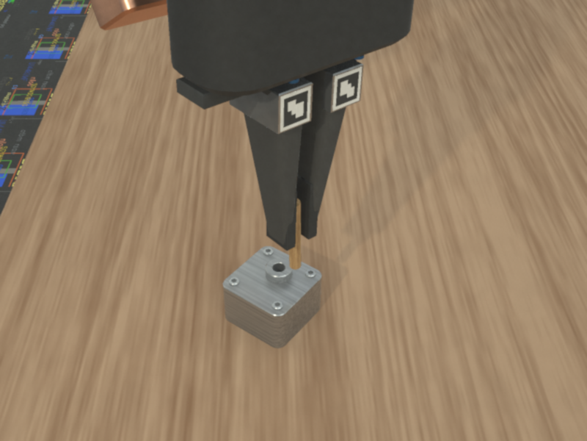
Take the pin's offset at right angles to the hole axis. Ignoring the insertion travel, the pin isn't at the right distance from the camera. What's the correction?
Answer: Move it farther from the camera.
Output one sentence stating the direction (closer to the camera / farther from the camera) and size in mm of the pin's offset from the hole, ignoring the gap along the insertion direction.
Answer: The pin is 9 mm closer to the camera.
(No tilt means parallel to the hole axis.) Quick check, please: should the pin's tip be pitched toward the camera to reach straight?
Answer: Yes
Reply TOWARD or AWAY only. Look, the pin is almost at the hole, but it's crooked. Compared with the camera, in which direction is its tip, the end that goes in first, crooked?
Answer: AWAY
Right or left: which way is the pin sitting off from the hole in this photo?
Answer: right
